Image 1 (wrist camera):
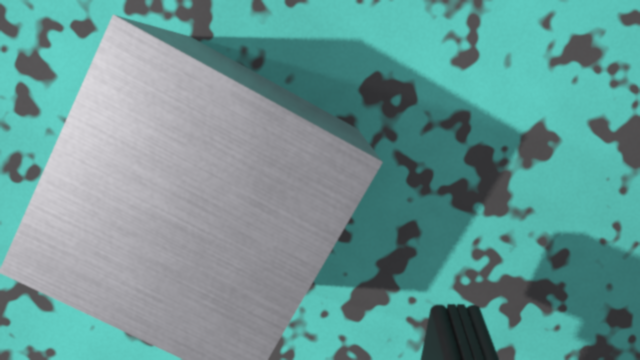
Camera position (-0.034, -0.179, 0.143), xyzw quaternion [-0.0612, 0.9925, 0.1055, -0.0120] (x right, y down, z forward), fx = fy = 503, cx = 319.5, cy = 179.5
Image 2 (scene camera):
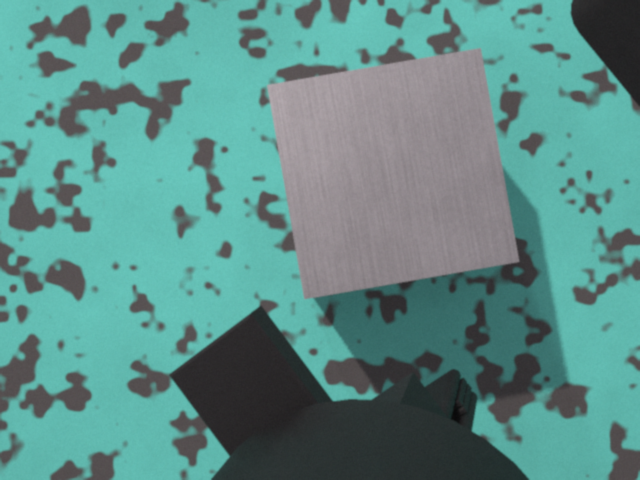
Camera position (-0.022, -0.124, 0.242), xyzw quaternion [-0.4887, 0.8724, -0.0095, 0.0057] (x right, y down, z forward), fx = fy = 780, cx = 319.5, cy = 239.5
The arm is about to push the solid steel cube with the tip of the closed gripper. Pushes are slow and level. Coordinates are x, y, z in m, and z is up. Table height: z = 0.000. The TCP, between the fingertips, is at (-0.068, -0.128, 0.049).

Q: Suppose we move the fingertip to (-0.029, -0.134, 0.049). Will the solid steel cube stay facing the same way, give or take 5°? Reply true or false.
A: false
